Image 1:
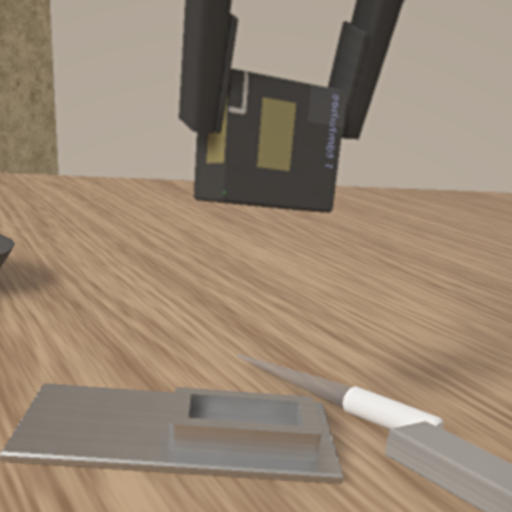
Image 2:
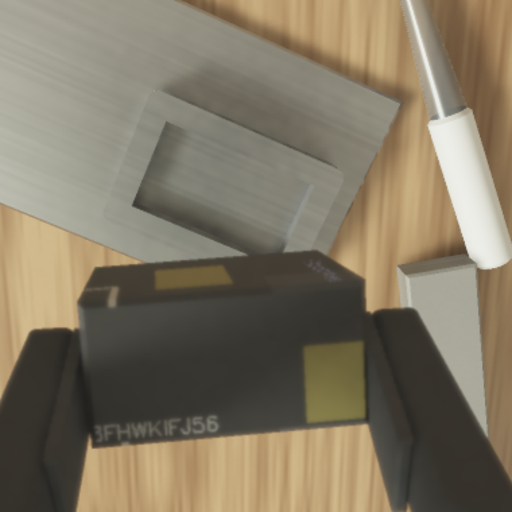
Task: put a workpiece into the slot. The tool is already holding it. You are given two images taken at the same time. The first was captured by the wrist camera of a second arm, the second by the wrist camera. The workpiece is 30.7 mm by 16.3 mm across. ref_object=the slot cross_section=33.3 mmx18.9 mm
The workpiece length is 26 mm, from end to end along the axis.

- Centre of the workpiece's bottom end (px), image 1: [263, 207]
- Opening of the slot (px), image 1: [245, 409]
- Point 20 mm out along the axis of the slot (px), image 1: [251, 343]
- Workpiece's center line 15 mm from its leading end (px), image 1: [269, 138]
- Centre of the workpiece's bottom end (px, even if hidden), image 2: [210, 315]
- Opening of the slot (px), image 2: [222, 196]
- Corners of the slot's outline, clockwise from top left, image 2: [165, 121], [314, 186], [276, 266], [131, 206]
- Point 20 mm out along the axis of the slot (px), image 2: [225, 216]
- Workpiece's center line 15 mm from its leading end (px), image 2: [219, 340]
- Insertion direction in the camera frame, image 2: [0.00, -0.30, 0.95]
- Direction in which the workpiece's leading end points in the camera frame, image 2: [-0.06, -0.18, 0.98]
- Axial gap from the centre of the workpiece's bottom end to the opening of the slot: 56 mm
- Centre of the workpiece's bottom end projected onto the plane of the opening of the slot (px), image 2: [207, 226]
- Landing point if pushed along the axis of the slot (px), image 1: [244, 418]
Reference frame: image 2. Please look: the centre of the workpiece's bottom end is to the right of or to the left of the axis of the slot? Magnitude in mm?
3 mm left
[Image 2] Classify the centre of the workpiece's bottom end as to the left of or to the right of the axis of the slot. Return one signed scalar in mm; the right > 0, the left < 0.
-3
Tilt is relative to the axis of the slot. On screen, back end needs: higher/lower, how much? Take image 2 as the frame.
Lower, 7°
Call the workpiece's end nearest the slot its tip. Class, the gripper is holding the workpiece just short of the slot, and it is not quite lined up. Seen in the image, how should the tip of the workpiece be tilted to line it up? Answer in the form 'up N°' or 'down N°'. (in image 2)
up 7°
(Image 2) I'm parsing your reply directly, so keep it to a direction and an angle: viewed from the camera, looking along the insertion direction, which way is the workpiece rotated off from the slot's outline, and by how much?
counterclockwise 27°
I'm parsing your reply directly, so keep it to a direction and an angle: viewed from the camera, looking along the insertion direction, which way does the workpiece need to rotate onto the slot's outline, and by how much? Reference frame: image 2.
clockwise 27°
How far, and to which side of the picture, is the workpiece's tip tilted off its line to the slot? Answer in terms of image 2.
3° to the left
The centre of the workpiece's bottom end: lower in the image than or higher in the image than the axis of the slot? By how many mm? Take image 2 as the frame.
6 mm lower
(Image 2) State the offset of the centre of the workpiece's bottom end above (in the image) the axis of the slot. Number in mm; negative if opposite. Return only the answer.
-6
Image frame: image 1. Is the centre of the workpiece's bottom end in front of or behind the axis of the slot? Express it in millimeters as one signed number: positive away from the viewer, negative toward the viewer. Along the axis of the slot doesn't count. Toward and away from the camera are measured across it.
-7
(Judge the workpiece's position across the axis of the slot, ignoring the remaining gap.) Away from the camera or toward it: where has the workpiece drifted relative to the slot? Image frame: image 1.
Toward it
